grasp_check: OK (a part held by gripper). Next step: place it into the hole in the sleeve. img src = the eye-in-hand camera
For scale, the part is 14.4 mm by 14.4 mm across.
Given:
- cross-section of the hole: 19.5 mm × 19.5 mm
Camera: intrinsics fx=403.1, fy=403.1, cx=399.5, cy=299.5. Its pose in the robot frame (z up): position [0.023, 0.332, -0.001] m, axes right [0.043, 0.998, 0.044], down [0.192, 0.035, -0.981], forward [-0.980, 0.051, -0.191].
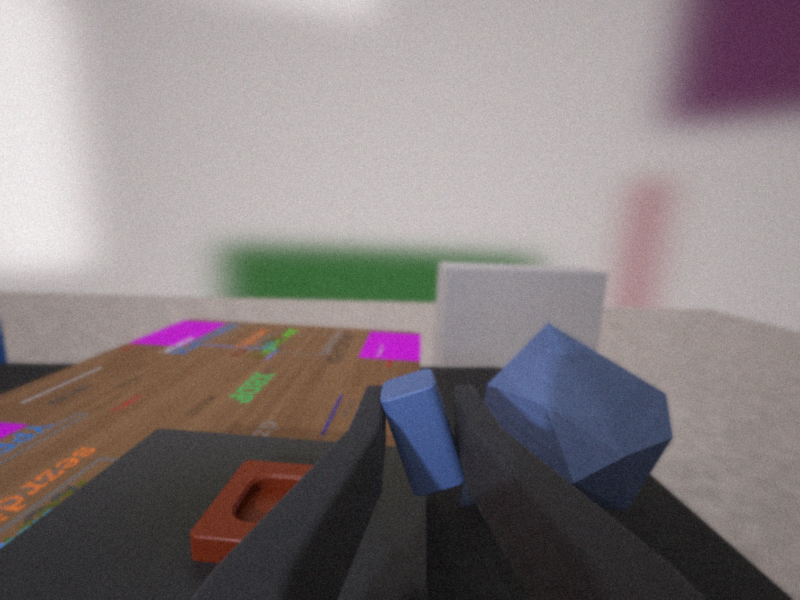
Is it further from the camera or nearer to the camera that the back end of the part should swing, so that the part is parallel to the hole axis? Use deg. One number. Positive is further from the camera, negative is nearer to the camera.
-4
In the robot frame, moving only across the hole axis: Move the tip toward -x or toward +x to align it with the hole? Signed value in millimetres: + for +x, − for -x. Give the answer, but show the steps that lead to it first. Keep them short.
Move to the right ≈ -45.2 mm, along [-0.05, 1.00, 0.00]
Move further from the camera ≈ 13.0 mm, along [-1.00, -0.05, 0.00]
x: -45.2 × -0.05 + 13.0 × -1.0 = -10.7 mm
Answer: -10.7
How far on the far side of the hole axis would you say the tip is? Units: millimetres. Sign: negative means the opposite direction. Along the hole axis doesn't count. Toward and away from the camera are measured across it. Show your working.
Tip at x=437, y=475, hole at x=276, y=496
Gap along the axis ≈ 15.0 mm
Pushed straight in, it lands at x=434, y=524
Its miss has a component of 32.1 px nearer to the camera
Scale that way ≈ 2.46 px/mm
Offset = 32.1 / 2.46 = 13.0 mm
Answer: -13.0
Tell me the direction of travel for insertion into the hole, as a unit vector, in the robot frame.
[0.00, 0.00, -1.00]
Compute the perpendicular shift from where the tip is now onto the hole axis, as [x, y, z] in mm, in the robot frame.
[-10.6, -45.8, 0.0]
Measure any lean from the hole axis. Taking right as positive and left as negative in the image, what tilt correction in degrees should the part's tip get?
-20°
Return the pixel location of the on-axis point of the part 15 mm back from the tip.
x=421, y=425
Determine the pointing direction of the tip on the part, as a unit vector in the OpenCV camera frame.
[0.31, 0.94, 0.15]
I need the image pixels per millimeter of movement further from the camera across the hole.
2.4
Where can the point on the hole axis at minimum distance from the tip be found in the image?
x=275, y=450
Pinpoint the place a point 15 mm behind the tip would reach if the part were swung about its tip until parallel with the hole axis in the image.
x=441, y=423
